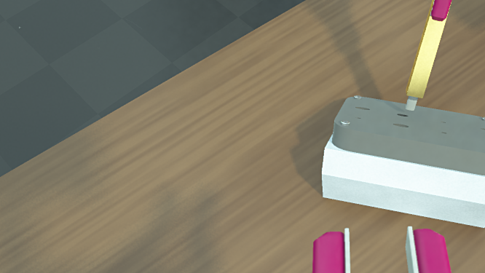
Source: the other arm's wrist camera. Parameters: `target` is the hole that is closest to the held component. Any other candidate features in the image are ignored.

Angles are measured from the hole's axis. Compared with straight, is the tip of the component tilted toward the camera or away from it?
The tip is tilted 11° away from the camera.

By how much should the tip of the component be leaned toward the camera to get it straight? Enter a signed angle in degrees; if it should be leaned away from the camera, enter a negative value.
11°

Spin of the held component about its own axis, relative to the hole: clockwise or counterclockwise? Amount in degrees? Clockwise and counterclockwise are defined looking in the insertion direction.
Can't tell exactly from this view: somewhere between 29 degrees clockwise and 21 degrees counterclockwise. I'd look again from closer, or from another side.

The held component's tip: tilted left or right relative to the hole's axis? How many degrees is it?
5 degrees left

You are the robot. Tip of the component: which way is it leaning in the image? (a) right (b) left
b

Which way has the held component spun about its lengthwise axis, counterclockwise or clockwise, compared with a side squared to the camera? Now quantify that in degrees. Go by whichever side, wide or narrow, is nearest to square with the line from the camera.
Hard to tell from this view: probably between 22 degrees clockwise and 28 degrees counterclockwise. I'd look again from closer, or from another side.

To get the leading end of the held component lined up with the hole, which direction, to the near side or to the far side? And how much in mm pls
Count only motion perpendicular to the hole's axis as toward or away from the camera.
0.7 mm to the near side
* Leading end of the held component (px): [409, 109]
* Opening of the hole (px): [402, 115]
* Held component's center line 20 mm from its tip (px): [420, 71]
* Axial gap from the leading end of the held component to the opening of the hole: 3.3 mm
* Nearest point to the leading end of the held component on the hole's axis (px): [403, 108]
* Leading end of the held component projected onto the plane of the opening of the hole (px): [408, 115]
